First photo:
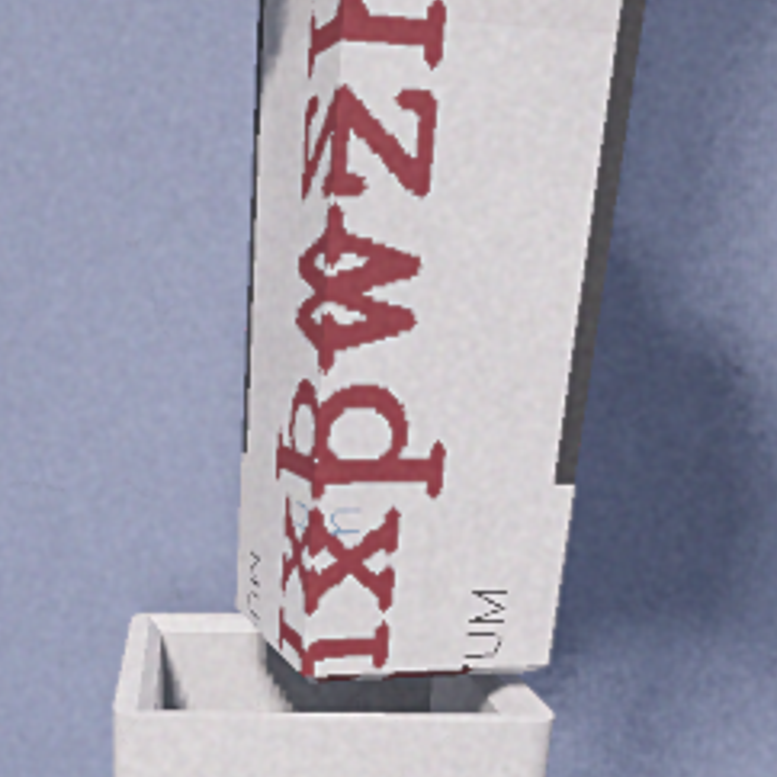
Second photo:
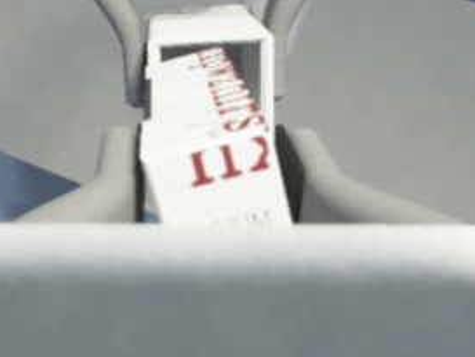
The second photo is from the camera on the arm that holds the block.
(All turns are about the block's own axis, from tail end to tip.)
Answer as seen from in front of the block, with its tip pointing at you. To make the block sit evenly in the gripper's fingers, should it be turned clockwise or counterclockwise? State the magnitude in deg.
16 degrees counterclockwise
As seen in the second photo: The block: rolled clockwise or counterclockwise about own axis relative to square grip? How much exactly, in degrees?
16 degrees counterclockwise
